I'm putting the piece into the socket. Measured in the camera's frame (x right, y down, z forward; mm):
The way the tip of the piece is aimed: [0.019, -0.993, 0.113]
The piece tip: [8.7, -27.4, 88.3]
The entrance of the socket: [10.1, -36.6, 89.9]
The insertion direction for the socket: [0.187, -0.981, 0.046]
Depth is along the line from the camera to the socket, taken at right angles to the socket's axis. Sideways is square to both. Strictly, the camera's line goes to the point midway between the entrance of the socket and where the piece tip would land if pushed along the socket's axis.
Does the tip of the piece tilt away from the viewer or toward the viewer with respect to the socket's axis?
away

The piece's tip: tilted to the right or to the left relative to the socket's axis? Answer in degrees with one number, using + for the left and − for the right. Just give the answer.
10

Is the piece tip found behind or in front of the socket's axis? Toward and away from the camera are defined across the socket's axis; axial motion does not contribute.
in front

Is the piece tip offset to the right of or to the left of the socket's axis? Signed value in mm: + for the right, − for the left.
0.5
